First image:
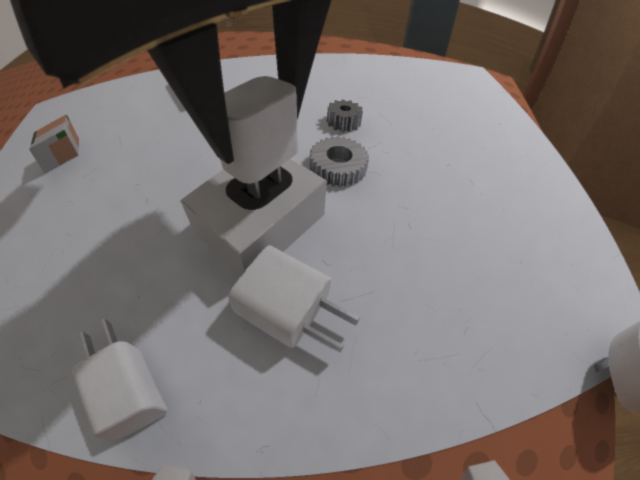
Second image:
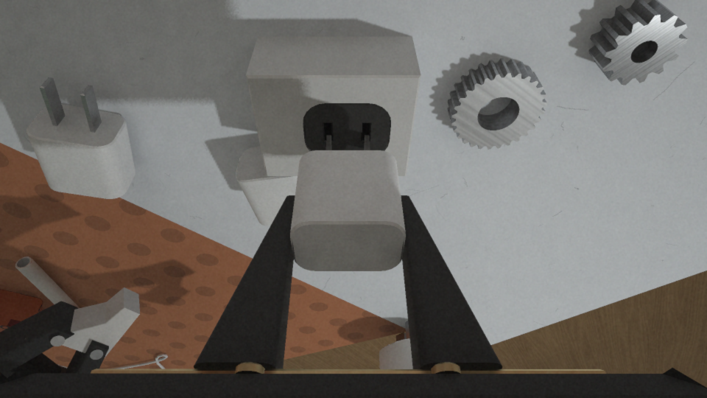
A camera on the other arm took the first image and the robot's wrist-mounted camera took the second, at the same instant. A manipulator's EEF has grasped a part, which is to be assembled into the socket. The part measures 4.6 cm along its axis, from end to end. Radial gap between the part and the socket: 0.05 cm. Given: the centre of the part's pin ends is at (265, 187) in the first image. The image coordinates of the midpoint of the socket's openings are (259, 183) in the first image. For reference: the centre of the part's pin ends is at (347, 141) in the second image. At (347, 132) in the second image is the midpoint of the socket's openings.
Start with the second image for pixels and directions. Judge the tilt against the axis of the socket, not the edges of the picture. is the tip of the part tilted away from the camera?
yes

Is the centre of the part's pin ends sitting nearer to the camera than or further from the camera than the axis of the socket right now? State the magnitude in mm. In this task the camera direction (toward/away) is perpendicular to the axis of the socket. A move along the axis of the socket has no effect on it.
further, 3.8 mm

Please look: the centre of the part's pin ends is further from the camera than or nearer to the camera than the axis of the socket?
further
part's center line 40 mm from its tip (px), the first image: (253, 108)
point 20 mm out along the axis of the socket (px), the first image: (254, 149)
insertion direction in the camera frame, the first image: [-0.04, 0.56, 0.83]
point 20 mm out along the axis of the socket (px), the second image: (346, 174)
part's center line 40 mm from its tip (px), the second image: (347, 232)
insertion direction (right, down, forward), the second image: [0.00, -0.74, 0.68]
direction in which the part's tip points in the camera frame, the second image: [0.00, -0.71, 0.70]
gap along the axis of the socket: 0.3 mm
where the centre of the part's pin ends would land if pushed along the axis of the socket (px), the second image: (347, 141)
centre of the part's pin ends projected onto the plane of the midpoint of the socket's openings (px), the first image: (265, 187)

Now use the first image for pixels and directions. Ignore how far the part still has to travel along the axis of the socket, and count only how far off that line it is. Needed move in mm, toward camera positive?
-2.9 mm
